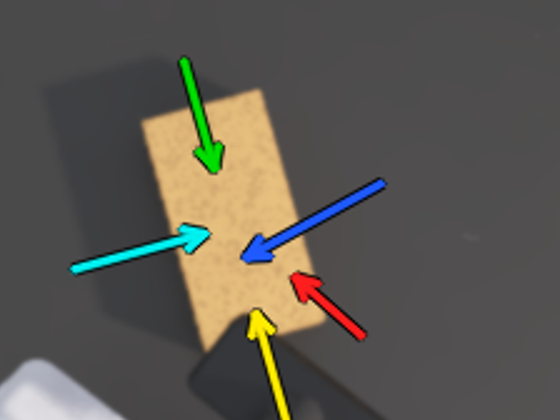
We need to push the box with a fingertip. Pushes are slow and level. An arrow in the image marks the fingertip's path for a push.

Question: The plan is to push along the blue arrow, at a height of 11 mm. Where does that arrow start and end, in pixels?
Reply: From [381, 183] to [247, 257]

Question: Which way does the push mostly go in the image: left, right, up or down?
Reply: left

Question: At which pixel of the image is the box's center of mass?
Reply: [232, 223]

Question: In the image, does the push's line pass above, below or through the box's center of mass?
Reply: Below it

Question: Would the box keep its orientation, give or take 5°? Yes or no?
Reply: No
